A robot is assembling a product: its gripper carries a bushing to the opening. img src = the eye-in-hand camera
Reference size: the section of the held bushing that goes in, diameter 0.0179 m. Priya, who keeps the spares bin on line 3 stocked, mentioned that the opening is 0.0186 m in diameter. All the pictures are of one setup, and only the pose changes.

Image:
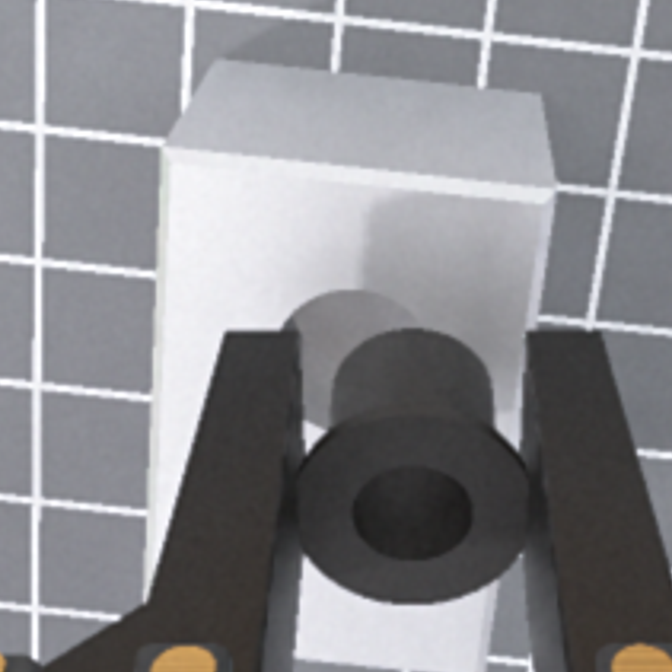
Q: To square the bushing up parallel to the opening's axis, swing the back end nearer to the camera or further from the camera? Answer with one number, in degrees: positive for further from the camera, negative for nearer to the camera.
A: -8
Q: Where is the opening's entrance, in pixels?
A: (353, 364)
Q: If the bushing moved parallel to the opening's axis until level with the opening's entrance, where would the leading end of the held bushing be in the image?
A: (414, 370)

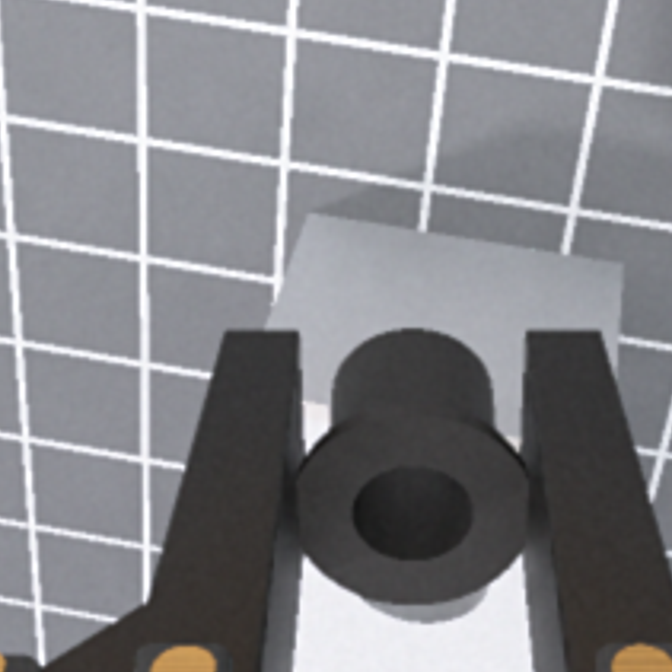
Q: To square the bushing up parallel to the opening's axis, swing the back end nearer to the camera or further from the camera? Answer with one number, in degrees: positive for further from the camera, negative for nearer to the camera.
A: 6
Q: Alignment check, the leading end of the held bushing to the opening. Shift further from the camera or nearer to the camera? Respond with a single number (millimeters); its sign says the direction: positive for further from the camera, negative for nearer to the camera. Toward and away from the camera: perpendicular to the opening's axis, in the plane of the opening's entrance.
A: 30.1
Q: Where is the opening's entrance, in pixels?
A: (415, 571)
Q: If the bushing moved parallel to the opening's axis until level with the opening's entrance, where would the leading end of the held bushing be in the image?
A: (416, 379)

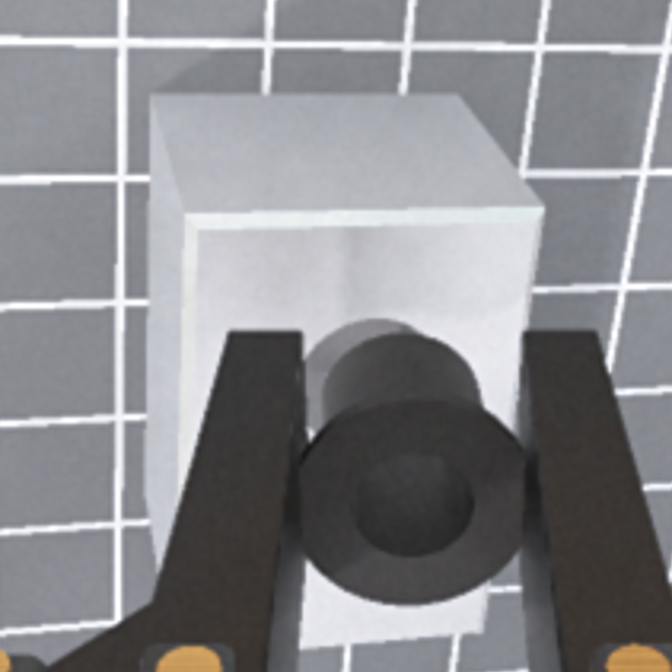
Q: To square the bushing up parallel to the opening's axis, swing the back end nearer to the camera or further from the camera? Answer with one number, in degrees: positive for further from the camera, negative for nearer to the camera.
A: 7
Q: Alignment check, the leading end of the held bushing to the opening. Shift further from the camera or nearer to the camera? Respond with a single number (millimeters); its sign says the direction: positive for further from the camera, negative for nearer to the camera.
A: 8.4
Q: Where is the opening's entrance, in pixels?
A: (369, 384)
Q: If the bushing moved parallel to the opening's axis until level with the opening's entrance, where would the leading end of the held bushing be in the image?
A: (363, 323)

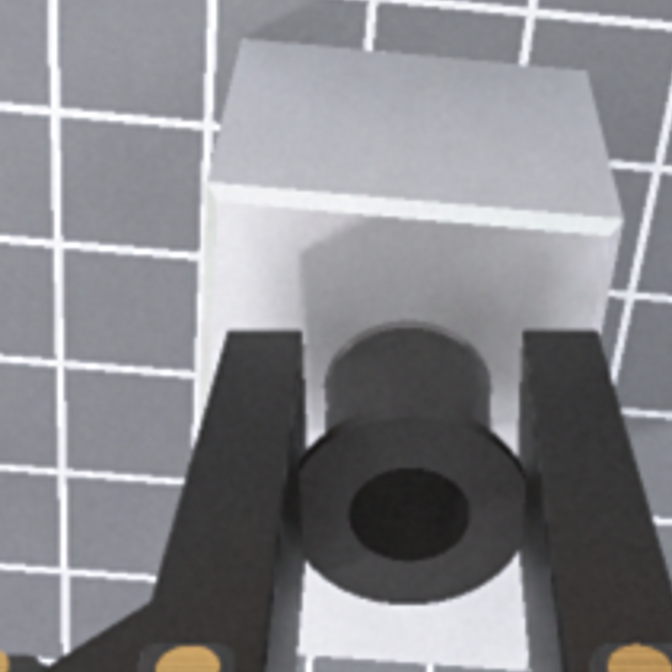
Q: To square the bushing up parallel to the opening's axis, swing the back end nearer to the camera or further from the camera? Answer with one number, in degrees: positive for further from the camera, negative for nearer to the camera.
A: 0
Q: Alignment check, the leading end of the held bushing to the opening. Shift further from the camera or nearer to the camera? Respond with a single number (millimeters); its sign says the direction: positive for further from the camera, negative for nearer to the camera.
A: -0.1
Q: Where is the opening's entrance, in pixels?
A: (407, 391)
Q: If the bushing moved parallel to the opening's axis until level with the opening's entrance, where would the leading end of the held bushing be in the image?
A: (407, 391)

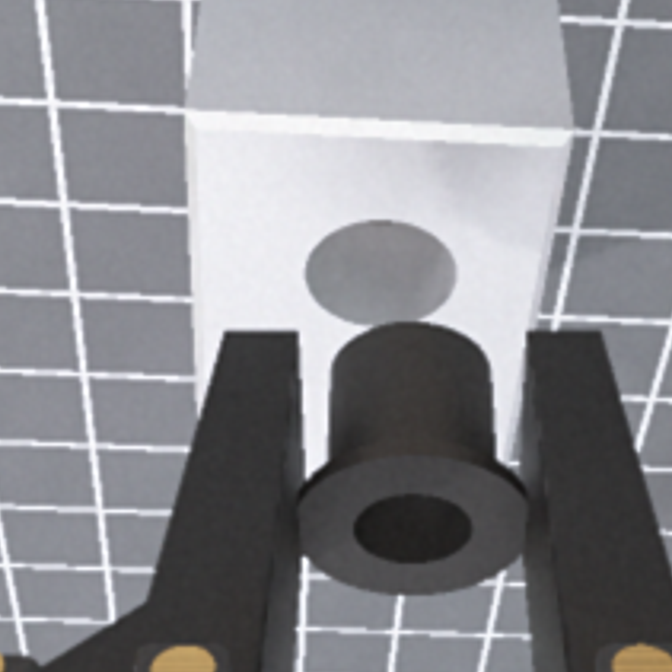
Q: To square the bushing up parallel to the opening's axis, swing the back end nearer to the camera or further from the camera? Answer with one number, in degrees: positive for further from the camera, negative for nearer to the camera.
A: 0
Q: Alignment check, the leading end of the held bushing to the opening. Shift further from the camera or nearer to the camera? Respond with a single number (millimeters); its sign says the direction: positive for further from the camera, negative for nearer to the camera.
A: 4.8
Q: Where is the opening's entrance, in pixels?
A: (380, 275)
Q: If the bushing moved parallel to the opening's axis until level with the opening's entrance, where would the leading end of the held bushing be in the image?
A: (409, 247)

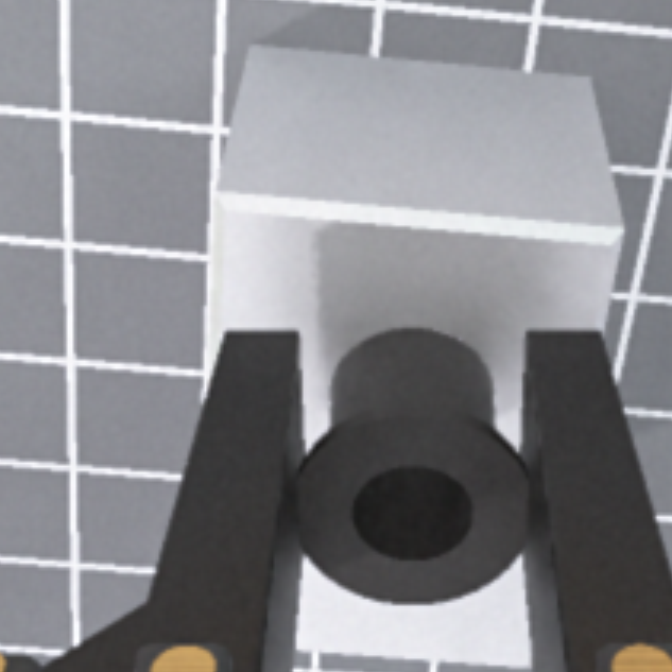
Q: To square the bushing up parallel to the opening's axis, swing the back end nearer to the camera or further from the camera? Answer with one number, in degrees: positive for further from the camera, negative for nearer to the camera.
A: 1
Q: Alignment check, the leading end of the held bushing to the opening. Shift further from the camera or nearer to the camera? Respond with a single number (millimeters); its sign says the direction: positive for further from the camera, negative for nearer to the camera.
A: 2.0
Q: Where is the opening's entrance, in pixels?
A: (412, 395)
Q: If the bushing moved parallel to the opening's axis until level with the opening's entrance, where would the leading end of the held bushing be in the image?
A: (412, 381)

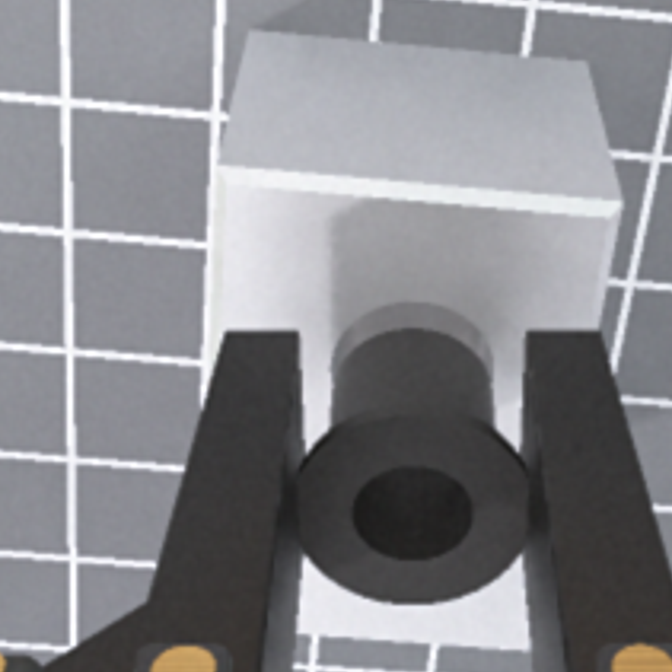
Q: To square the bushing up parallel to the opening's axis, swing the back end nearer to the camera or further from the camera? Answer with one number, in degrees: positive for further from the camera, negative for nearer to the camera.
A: 0
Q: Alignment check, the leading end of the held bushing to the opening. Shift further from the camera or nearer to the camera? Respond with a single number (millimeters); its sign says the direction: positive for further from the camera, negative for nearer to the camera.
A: 0.0
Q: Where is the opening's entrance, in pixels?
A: (412, 371)
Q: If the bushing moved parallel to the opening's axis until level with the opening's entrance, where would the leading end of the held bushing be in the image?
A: (412, 371)

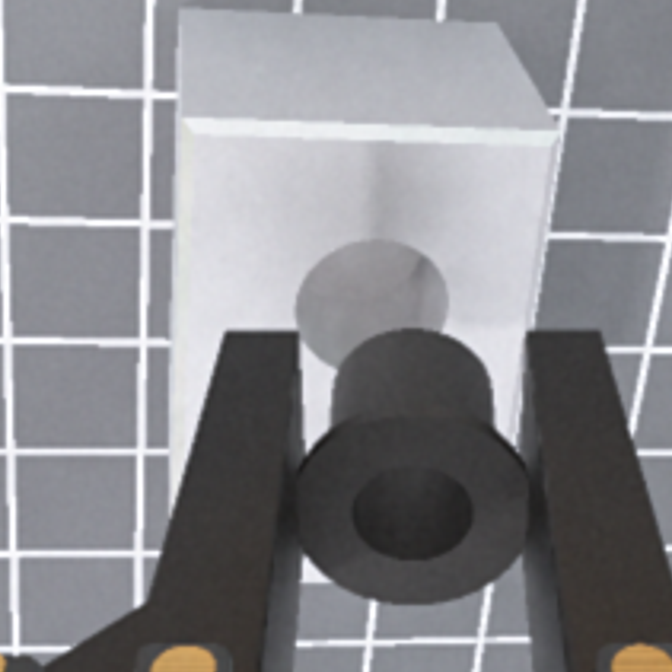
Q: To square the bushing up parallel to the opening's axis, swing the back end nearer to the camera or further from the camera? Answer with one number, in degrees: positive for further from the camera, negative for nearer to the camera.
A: -1
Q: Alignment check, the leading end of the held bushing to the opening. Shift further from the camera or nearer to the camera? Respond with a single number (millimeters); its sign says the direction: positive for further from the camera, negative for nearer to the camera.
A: -2.0
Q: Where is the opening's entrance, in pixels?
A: (372, 308)
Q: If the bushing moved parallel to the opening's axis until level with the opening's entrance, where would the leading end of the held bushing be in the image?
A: (391, 318)
